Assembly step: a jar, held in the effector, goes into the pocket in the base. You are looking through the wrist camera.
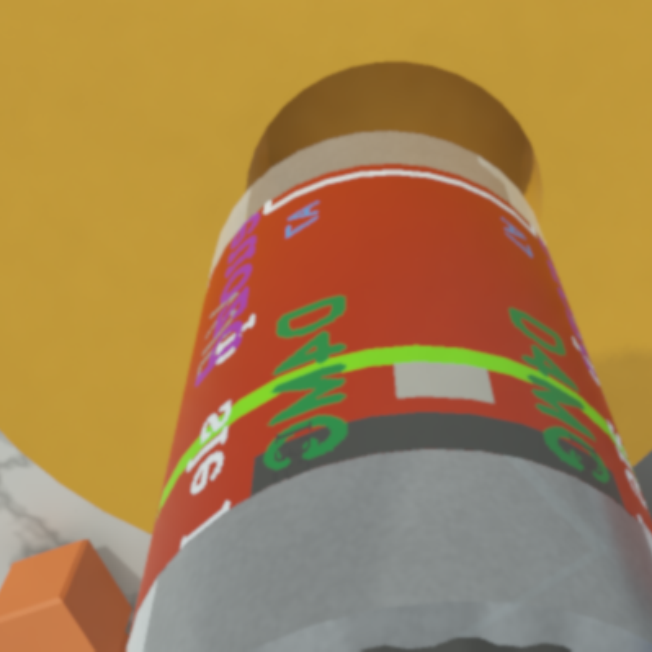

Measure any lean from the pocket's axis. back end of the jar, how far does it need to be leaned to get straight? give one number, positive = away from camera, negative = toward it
-3°

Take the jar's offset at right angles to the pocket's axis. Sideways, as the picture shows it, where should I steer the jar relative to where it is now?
Further right

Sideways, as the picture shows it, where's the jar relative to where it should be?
Too far left

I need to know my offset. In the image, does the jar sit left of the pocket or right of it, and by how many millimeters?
Left of it, 2.0 mm

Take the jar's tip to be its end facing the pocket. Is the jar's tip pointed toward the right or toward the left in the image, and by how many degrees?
Toward the left, 3°

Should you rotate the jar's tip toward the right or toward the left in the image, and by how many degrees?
Toward the right, 3°

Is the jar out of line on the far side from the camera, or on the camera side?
On the camera side, 0.8 mm.

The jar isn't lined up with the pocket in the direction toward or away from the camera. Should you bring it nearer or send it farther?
Farther

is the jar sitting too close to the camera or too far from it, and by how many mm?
too close to the camera, 0.8 mm
